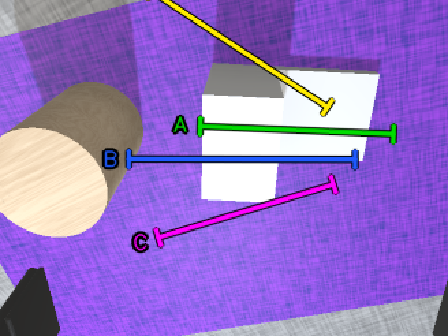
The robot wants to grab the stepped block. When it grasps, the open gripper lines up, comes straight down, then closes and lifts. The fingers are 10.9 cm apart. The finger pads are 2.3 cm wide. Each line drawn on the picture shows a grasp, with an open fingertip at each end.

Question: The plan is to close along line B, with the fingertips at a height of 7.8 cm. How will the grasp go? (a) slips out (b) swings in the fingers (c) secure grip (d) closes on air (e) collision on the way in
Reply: d
